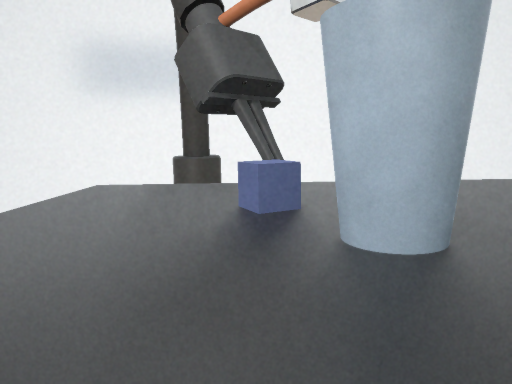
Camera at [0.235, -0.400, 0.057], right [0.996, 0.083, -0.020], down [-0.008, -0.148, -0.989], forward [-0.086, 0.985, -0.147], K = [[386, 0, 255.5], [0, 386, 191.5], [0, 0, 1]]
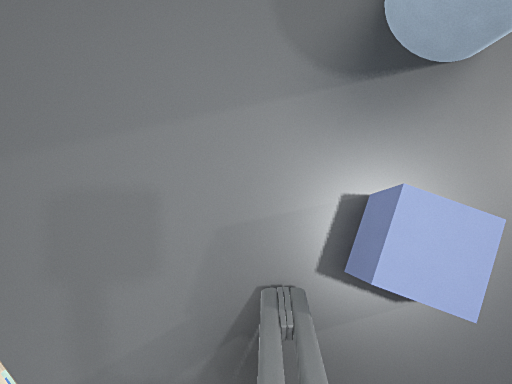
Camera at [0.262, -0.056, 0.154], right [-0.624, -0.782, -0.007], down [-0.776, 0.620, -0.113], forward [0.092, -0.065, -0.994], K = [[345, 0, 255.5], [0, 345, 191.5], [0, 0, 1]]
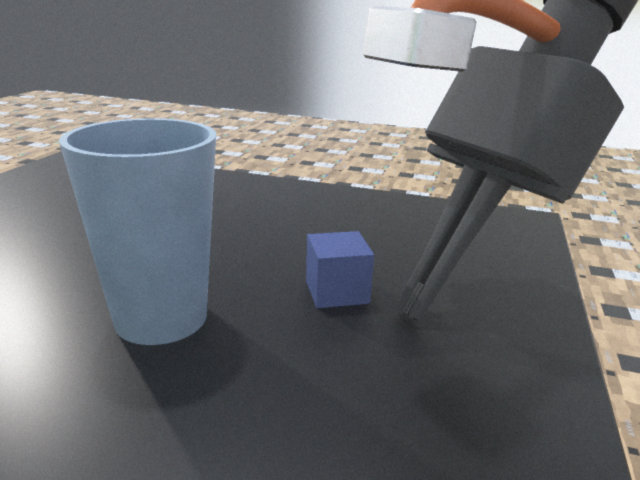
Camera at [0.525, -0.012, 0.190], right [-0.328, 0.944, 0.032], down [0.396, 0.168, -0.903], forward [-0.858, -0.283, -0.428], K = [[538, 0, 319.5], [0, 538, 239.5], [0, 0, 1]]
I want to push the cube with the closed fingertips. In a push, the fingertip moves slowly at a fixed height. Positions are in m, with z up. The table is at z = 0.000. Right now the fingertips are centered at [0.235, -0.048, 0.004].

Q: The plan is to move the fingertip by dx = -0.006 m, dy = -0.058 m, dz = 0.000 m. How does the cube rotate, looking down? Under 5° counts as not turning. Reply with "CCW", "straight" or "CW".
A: CW

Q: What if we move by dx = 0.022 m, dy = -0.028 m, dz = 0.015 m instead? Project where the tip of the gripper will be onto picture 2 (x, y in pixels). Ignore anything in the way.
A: [305, 210]

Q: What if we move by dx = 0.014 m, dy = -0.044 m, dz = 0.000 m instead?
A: [342, 202]

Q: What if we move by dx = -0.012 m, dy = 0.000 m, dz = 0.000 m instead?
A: [301, 316]

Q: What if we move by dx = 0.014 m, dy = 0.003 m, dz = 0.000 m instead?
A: [256, 272]
